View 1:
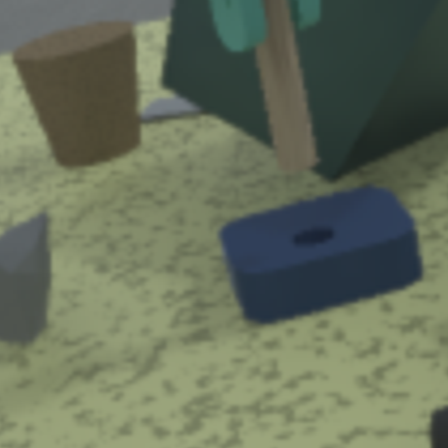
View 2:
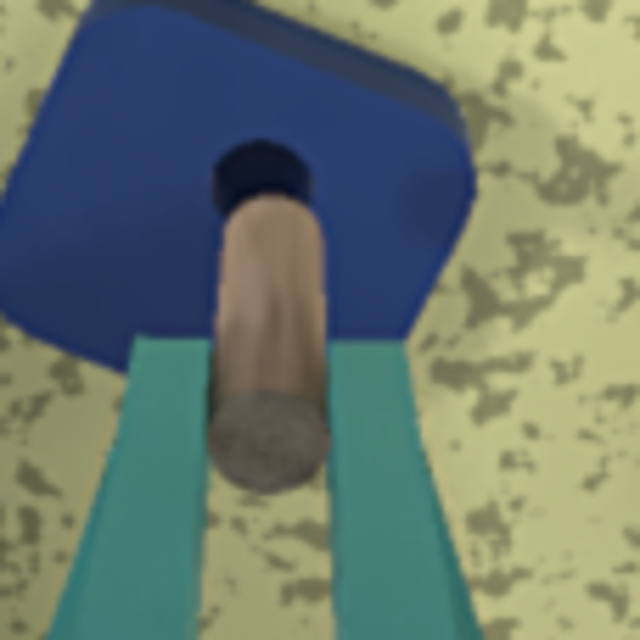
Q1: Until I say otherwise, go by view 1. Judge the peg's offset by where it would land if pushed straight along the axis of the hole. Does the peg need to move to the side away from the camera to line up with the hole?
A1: Yes
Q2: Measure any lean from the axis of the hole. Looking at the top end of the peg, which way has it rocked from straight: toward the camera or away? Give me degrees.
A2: Toward the camera, 3°
